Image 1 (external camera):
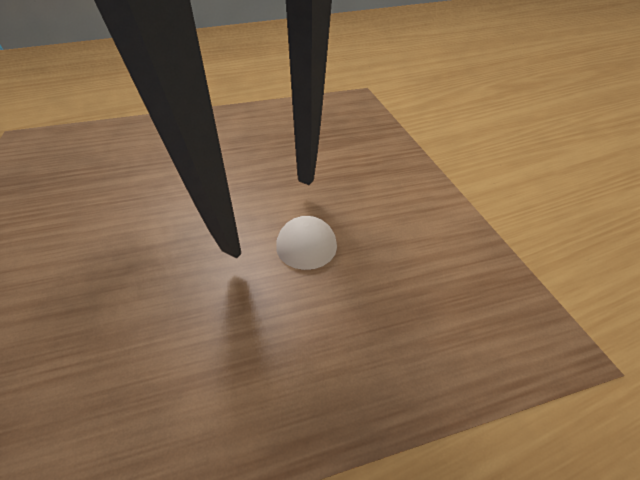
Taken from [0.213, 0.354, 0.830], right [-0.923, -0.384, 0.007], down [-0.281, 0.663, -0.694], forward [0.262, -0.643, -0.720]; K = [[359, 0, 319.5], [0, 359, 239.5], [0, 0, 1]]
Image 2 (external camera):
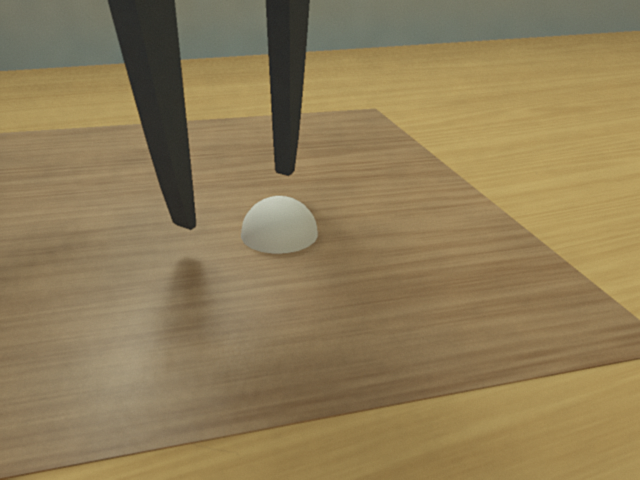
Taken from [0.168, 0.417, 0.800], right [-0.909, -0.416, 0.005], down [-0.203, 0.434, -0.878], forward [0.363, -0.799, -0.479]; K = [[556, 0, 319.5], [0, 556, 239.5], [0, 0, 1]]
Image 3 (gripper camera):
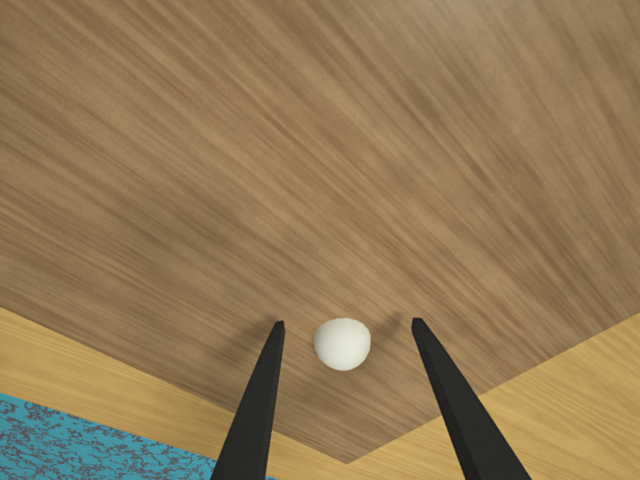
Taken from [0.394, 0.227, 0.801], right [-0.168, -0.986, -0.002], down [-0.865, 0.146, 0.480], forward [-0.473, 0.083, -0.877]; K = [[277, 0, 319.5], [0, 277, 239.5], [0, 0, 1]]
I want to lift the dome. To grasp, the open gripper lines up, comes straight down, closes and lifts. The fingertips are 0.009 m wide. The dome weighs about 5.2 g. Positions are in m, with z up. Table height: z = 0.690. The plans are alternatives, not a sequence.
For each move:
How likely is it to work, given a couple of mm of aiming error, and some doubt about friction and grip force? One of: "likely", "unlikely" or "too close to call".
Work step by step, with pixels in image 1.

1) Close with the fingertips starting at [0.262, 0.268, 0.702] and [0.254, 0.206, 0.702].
Open fingertips: [290, 281] and [353, 202]
Their height above the table: 0.012 m
Way in: clear.
The fingers overlap it by 0.003 m from their tips.
They meet a corner or a slope.
That's too steep for friction to hold.
Answer: unlikely

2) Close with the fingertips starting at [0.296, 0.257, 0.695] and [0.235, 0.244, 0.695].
Open fingertips: [240, 252] and [364, 270]
Their height above the table: 0.005 m
Way in: clear.
The fingers overlap it by 0.007 m from their tips.
They meet a corner or a slope.
That's too steep for friction to hold.
Answer: unlikely
